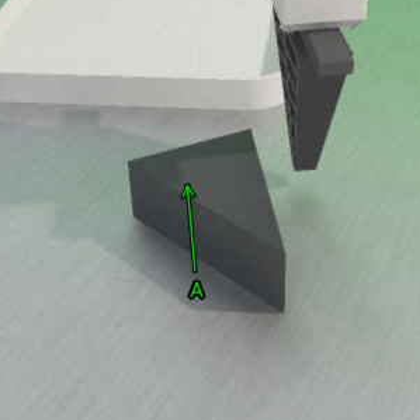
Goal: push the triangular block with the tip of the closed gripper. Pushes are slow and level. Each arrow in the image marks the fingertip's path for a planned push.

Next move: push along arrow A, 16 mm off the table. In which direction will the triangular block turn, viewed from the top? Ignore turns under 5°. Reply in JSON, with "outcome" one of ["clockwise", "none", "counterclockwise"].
{"outcome": "clockwise"}

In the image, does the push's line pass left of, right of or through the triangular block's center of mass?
Left of it

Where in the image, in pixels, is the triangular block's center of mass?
(219, 205)
